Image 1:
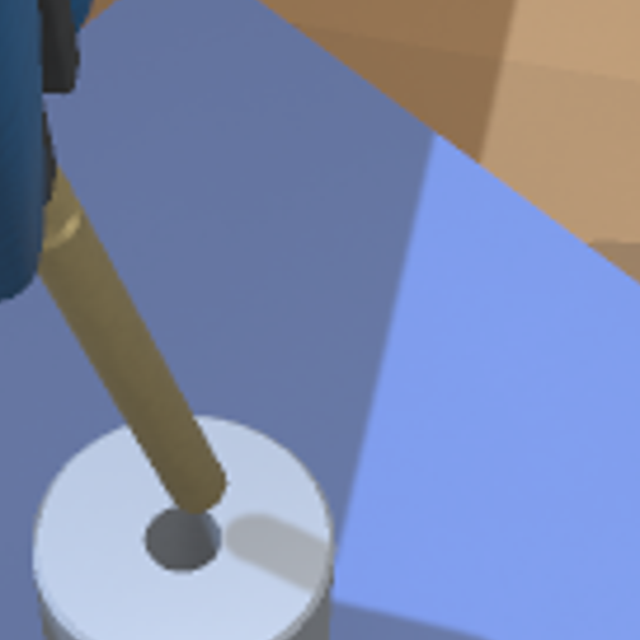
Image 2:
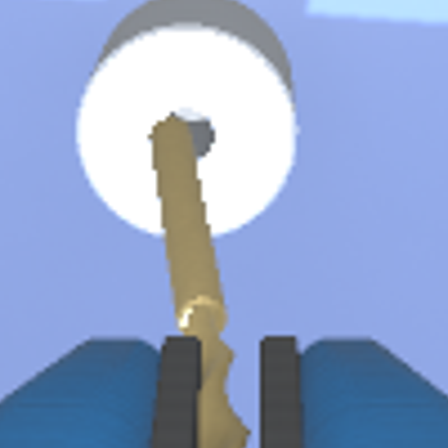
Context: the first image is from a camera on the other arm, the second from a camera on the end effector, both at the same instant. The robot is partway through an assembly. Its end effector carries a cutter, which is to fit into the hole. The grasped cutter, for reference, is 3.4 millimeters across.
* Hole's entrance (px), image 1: (183, 538)
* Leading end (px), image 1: (200, 489)
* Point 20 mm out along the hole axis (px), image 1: (175, 322)
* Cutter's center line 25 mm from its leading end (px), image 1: (59, 240)
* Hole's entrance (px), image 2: (186, 135)
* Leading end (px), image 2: (169, 134)
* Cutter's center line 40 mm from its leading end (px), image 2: (222, 438)
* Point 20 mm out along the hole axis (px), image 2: (176, 201)
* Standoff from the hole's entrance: 3.5 mm
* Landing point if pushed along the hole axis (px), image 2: (171, 124)
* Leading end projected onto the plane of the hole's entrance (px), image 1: (200, 523)
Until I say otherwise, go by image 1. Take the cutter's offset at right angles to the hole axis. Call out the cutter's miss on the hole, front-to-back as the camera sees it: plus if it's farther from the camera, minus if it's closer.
+1.0 mm
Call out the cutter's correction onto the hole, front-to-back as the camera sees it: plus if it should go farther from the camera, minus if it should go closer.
-1.0 mm
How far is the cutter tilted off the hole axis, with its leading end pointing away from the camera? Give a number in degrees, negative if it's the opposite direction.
4
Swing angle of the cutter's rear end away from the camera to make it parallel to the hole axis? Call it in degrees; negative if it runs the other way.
4
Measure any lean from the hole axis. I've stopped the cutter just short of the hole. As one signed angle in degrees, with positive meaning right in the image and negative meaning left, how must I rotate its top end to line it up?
15°
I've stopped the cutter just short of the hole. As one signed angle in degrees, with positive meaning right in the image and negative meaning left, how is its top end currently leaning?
-15°
